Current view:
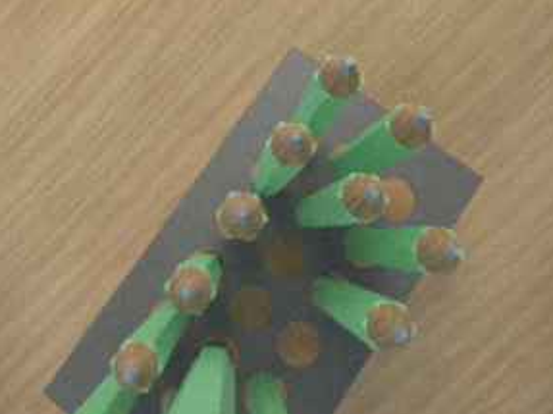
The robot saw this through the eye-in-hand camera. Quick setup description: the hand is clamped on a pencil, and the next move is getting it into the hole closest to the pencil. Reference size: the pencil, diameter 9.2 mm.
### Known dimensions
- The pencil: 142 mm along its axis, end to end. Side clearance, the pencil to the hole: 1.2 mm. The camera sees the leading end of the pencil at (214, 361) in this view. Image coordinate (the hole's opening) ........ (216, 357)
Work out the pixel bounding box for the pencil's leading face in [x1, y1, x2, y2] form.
[199, 344, 229, 377]
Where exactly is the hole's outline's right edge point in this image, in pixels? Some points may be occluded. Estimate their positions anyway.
(238, 357)
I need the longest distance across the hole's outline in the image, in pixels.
47
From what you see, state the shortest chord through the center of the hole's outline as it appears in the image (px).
43
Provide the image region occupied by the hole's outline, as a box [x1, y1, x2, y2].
[195, 334, 238, 381]
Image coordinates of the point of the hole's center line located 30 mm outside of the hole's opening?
(215, 374)
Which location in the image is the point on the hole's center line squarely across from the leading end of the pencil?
(215, 373)
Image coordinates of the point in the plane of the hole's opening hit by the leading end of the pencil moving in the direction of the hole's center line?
(216, 346)
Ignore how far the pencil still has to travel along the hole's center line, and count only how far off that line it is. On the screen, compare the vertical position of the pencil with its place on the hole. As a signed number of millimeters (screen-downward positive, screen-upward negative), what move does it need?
+3 mm
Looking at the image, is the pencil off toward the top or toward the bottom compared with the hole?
It's off toward the top of the image.
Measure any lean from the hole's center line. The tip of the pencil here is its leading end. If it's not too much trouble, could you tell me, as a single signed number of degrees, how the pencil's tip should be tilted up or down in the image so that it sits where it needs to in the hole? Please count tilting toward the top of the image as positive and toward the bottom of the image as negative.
+3°
